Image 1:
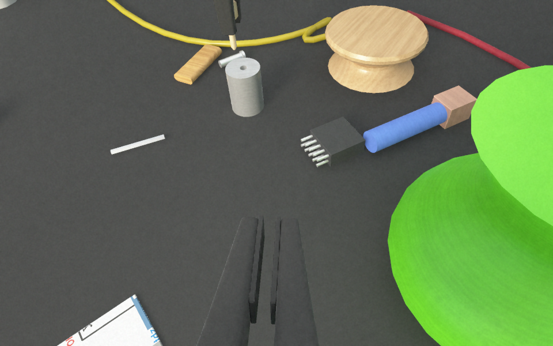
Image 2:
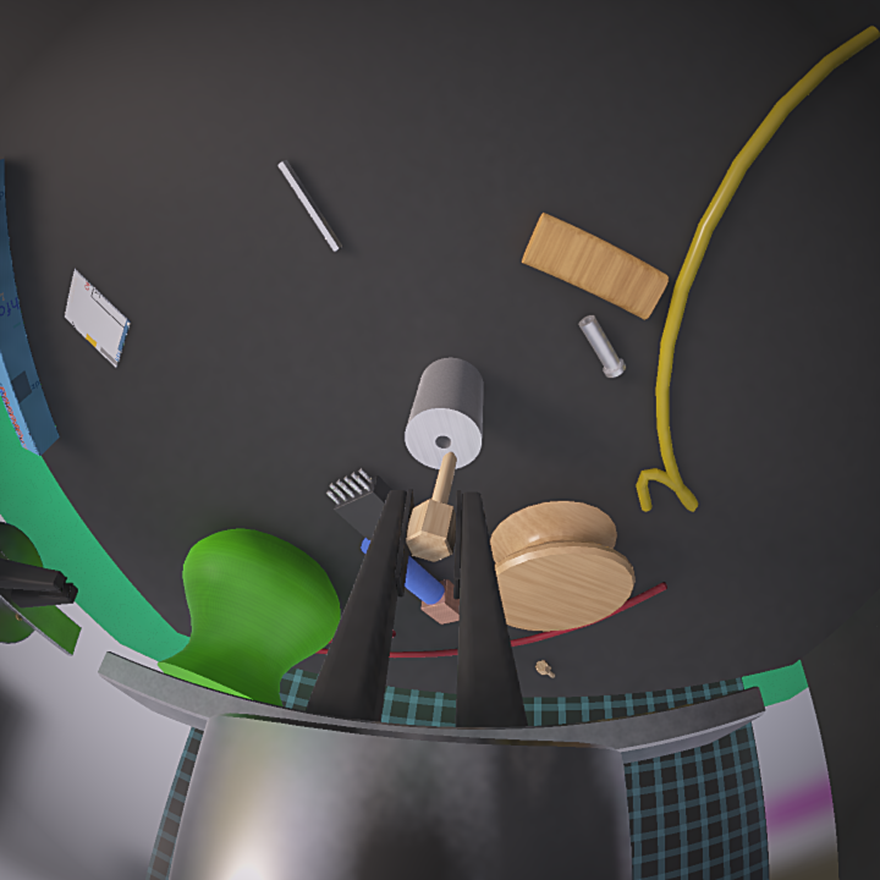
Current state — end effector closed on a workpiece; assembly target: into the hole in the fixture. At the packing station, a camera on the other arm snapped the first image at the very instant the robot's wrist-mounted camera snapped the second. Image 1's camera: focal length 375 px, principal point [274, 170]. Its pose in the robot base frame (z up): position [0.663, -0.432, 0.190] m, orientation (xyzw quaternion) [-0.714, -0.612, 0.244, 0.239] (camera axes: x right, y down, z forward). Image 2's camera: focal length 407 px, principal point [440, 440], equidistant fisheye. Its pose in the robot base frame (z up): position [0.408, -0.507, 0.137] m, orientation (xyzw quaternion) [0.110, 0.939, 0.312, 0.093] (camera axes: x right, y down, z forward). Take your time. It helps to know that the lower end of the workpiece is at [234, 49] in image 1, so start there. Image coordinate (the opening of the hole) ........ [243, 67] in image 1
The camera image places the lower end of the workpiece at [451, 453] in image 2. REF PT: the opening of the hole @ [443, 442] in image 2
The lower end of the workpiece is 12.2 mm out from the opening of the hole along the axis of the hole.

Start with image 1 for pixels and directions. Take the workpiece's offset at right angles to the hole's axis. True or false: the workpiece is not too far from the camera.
False

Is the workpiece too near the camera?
No

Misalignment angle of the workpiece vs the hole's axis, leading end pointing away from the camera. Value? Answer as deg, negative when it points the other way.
4

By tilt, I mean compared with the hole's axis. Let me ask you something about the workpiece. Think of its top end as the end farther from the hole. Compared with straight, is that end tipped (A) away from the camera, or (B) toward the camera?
B
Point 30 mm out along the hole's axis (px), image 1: [237, 27]
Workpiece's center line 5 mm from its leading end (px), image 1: [233, 43]
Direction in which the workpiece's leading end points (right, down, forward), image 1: [0.05, 0.58, 0.81]
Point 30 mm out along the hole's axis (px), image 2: [431, 511]
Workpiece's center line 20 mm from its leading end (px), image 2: [439, 504]
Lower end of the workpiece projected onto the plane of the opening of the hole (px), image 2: [454, 428]
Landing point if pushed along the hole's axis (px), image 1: [236, 64]

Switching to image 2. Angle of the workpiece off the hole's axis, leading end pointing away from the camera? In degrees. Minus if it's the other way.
-1
